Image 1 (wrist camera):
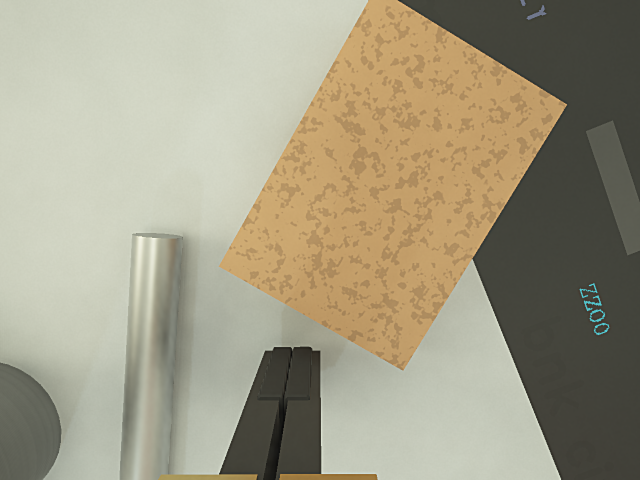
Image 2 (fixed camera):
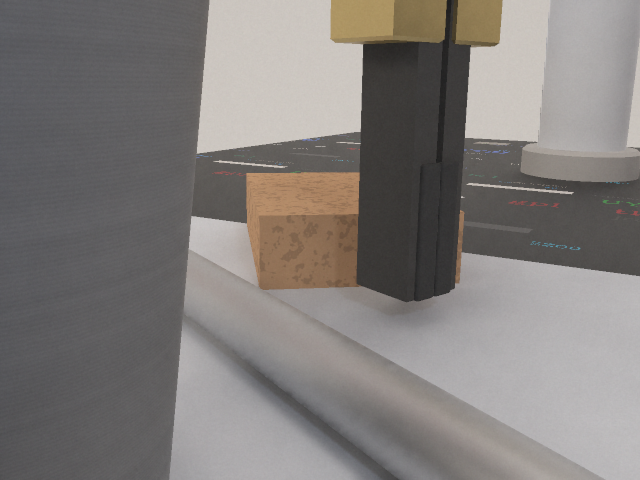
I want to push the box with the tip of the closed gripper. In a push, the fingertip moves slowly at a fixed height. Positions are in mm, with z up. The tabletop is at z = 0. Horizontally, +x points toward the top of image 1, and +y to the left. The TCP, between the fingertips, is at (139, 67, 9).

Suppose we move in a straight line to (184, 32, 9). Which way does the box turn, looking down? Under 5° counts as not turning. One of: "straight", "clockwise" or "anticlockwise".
anticlockwise

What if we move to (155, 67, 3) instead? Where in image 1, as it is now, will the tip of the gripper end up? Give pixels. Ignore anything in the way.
(293, 333)

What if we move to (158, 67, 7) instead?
(292, 329)
